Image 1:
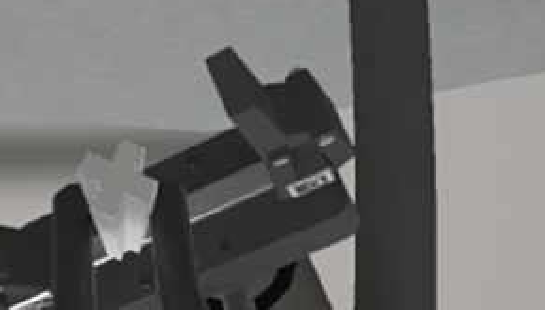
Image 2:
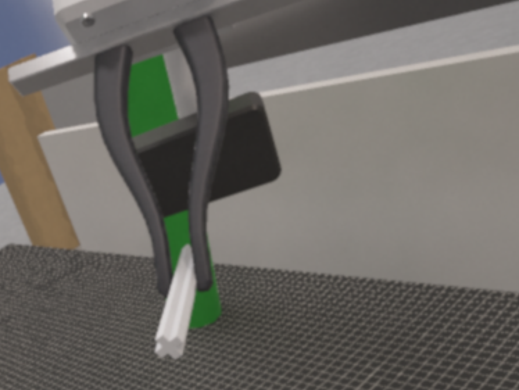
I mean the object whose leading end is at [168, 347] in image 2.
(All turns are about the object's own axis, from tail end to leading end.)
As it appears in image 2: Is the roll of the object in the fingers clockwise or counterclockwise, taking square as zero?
Counterclockwise
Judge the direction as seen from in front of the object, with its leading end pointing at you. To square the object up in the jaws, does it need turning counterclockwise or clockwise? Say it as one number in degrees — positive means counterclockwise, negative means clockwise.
-28.6
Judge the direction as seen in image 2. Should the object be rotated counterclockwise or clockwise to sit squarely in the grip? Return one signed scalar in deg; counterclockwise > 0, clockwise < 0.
-28.6
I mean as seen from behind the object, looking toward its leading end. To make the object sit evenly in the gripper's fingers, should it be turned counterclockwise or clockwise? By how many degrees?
Counterclockwise, 28.6 deg
